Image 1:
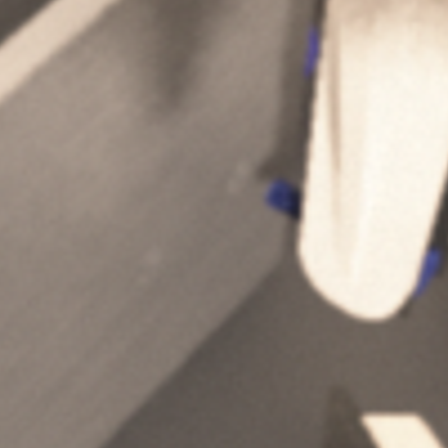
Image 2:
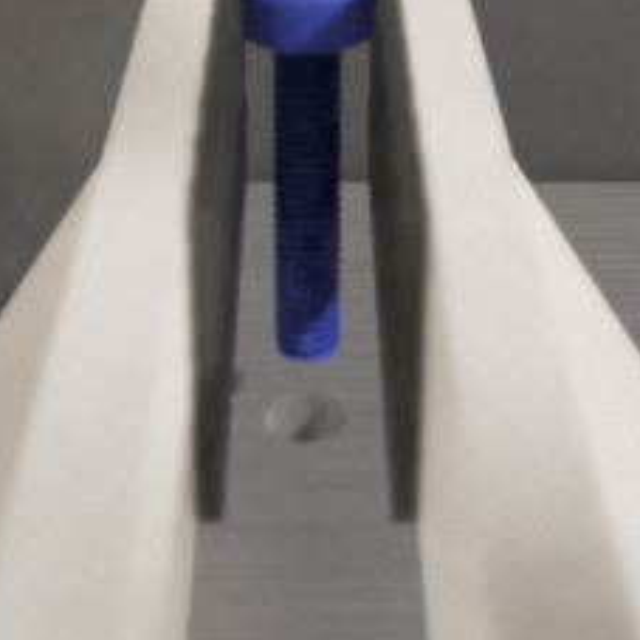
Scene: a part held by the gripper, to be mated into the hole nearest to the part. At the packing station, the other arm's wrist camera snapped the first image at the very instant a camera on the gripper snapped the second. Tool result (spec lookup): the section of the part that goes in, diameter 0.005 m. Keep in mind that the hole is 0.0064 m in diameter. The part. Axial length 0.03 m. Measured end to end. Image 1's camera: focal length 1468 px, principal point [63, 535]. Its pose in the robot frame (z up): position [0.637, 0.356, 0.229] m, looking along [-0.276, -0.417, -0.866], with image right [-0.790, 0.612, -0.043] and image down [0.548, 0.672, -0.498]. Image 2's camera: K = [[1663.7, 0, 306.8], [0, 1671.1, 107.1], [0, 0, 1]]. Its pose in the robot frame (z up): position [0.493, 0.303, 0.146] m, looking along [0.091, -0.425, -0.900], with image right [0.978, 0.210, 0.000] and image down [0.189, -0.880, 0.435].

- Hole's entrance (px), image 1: [240, 174]
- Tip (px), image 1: [273, 191]
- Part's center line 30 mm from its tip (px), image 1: [422, 276]
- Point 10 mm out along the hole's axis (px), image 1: [287, 201]
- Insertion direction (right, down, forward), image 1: [-0.76, -0.54, 0.35]
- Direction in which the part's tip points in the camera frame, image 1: [-0.76, -0.54, 0.35]
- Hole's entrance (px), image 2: [305, 417]
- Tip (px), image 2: [307, 345]
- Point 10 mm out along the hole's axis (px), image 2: [305, 308]
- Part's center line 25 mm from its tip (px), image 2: [307, 42]
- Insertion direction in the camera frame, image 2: [0.00, 0.90, 0.43]
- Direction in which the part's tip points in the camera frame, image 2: [0.00, 0.90, 0.43]
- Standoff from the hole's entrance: 7.1 mm
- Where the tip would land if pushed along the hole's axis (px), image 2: [307, 421]
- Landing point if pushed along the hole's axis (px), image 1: [239, 172]

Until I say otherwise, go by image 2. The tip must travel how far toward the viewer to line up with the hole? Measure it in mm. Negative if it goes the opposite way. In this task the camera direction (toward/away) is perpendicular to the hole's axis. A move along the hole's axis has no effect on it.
-0.6

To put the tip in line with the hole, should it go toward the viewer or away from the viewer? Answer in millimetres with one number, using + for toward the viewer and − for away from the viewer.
-0.6

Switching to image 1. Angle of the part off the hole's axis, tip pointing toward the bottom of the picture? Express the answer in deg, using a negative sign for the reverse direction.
0
